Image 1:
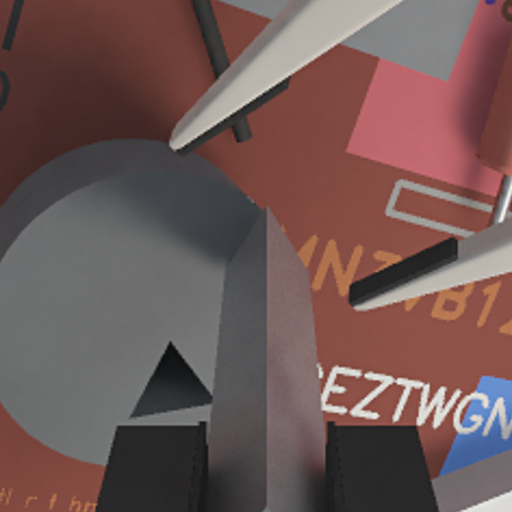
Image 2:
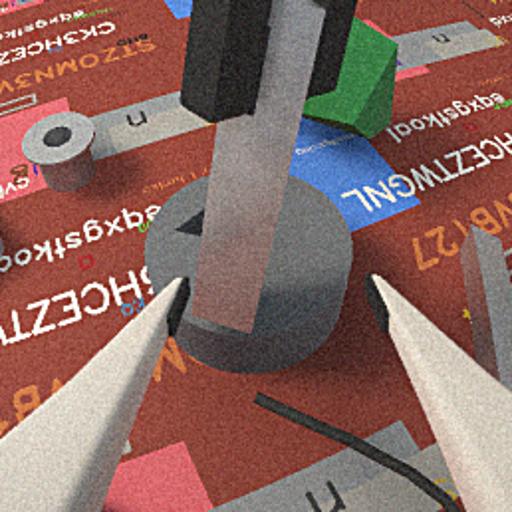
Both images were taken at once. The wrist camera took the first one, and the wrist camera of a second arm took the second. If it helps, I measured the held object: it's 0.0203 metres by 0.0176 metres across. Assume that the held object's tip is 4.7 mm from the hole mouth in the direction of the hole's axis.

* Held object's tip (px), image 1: [266, 249]
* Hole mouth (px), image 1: [172, 387]
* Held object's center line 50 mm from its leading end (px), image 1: [266, 360]
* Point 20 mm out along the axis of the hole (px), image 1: [191, 429]
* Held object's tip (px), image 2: [225, 313]
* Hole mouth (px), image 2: [207, 223]
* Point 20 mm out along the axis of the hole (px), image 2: [203, 188]
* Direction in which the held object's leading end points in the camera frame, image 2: [-0.18, 0.85, 0.50]
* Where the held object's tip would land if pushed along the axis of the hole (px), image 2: [226, 319]
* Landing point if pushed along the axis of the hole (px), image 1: [260, 243]
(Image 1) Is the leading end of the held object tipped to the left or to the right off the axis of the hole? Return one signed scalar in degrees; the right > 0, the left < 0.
18
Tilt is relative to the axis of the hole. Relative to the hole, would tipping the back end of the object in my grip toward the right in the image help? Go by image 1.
Yes
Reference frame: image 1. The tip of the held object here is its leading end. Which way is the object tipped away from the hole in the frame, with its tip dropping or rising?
rising
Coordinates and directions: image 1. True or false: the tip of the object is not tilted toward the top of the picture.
False
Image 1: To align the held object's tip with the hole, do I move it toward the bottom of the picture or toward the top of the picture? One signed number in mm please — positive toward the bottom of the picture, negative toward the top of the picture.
36
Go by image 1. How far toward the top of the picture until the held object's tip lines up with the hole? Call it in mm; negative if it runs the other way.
-36
